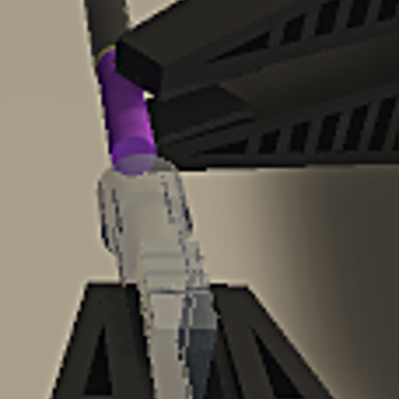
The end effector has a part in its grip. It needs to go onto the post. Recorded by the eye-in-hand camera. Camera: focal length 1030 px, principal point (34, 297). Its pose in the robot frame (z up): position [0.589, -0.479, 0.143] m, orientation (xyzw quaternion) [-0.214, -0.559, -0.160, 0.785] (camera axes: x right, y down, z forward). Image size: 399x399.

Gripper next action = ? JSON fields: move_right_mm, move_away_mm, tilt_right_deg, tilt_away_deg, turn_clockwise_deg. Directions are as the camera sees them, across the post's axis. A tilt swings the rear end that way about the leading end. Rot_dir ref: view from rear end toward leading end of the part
{"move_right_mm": 0.0, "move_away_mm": 0.0, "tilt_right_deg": 0, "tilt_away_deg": 0, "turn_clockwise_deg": 0}
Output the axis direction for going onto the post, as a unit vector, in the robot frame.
[-0.94, -0.14, 0.30]
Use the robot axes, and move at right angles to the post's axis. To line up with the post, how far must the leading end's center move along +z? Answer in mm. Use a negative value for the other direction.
0
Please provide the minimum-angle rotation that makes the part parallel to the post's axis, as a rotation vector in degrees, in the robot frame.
[0, 0, 0]
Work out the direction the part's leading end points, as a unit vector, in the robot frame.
[-0.94, -0.14, 0.30]
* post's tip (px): (133, 156)
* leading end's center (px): (139, 189)
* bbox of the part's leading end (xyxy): [96, 153, 182, 224]
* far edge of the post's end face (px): (136, 175)
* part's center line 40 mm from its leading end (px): (172, 366)
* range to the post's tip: 16.9 cm
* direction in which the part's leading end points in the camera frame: [-0.02, -0.63, 0.78]
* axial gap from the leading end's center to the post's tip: 10 mm
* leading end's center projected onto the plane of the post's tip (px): (133, 156)
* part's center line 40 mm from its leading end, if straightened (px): (172, 366)
